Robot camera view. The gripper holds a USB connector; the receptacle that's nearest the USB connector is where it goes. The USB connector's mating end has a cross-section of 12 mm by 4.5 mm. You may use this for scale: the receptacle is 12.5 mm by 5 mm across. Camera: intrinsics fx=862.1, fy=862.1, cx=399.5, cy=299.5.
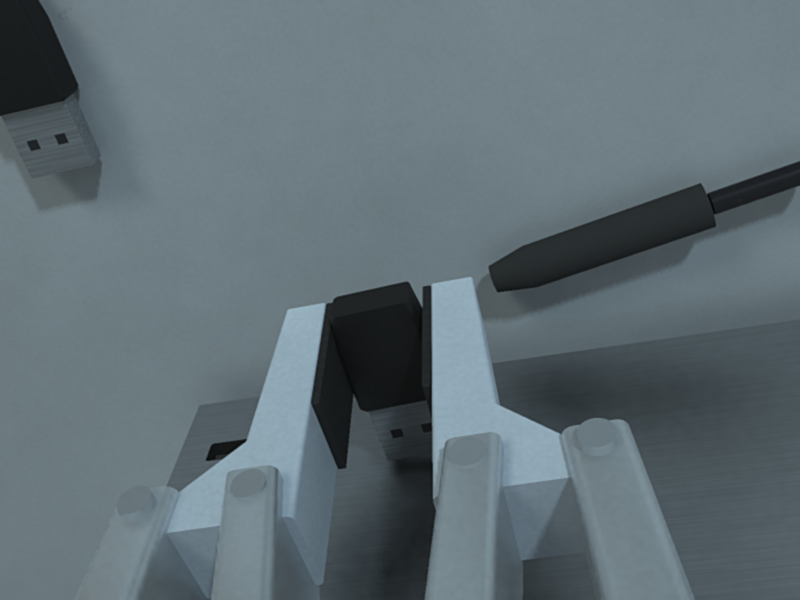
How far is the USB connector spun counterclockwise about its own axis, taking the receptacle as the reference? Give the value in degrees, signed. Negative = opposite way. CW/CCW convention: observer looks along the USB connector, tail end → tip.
0

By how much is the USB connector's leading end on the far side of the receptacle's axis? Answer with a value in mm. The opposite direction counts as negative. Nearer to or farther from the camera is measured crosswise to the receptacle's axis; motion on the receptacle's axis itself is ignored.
-19

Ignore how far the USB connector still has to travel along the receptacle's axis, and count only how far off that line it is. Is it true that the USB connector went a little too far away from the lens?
No

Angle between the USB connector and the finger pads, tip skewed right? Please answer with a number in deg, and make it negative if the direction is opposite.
3

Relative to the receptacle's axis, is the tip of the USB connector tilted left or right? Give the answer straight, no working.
right

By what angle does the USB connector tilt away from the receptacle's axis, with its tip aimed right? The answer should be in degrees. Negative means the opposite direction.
3

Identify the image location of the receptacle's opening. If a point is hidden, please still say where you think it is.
x=239, y=448

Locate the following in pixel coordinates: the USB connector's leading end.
x=421, y=446

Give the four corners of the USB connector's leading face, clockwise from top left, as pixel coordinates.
x=388, y=444, x=455, y=431, x=455, y=449, x=387, y=461

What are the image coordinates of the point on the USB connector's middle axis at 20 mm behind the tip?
x=389, y=353

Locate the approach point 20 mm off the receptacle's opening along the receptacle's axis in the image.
x=204, y=361

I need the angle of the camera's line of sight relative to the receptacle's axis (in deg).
54

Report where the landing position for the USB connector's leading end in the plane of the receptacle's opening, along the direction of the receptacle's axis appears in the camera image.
x=423, y=454

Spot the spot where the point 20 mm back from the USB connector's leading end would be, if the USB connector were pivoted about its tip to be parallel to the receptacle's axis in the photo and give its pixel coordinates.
x=396, y=351
